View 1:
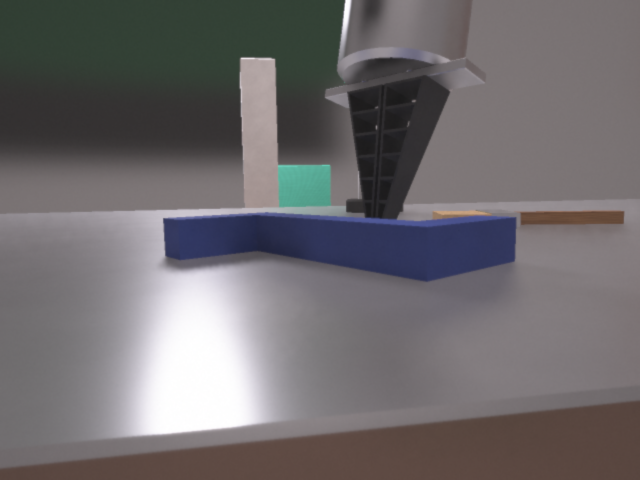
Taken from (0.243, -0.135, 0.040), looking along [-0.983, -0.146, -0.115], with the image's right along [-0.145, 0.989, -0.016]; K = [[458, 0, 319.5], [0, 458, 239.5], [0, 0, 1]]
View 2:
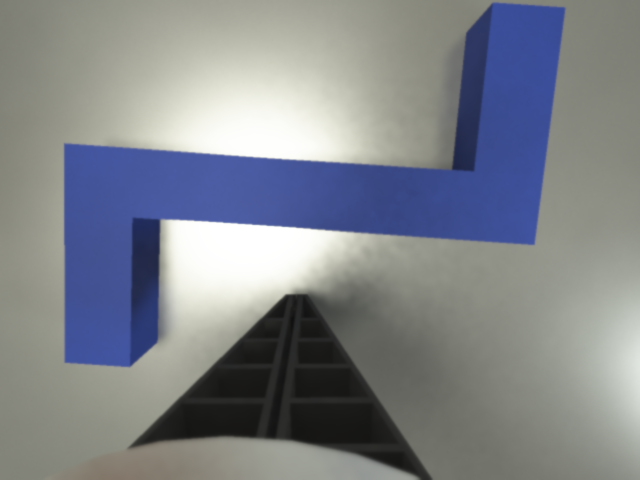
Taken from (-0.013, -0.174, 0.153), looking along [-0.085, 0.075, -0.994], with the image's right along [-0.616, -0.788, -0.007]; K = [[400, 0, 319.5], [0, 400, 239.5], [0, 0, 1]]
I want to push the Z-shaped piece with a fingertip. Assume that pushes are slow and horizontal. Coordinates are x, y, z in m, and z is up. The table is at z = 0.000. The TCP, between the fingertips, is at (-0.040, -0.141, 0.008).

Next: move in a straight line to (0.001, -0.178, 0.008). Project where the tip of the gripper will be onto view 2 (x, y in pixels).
(307, 156)

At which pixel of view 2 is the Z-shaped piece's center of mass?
(303, 194)

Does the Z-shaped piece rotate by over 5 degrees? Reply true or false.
false
